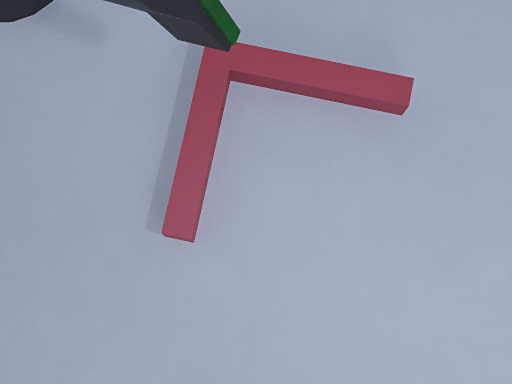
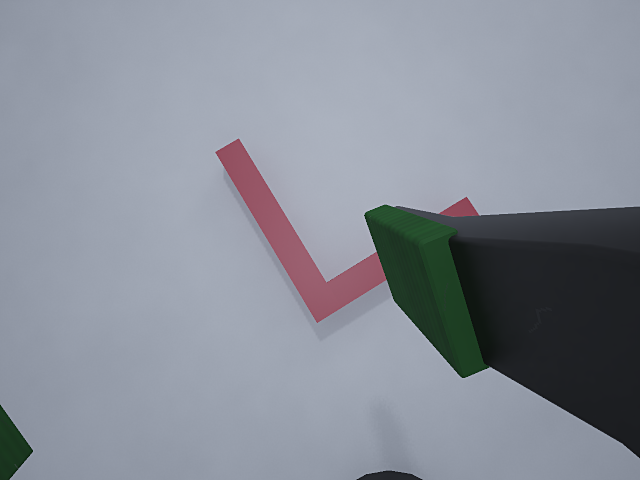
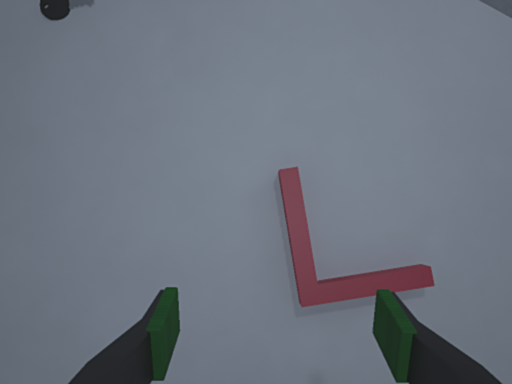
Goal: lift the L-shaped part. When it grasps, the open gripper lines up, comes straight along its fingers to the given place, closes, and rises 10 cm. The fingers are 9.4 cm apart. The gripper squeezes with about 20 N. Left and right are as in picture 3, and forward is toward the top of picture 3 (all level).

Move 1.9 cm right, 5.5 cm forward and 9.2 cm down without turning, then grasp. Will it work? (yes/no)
yes

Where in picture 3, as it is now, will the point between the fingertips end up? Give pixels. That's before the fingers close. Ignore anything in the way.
(295, 205)
